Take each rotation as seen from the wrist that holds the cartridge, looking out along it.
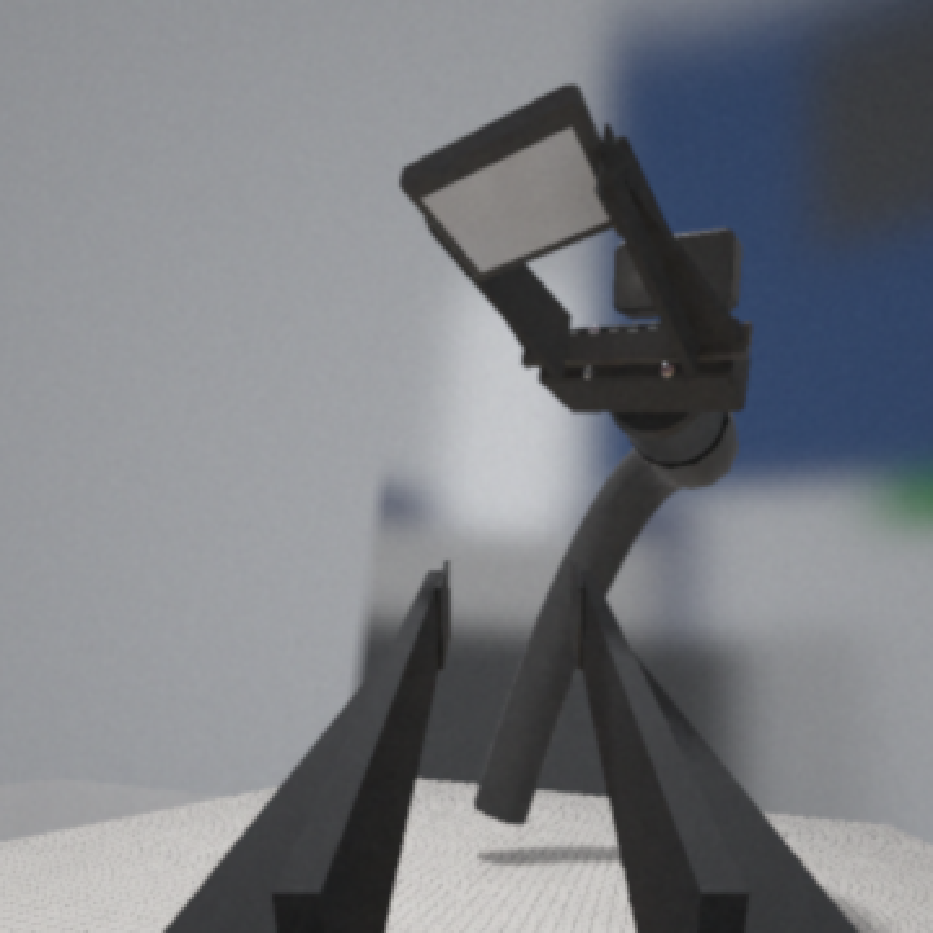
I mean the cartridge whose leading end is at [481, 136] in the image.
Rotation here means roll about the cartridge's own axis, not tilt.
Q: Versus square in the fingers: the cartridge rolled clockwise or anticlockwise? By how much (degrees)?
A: Clockwise, 16.2°
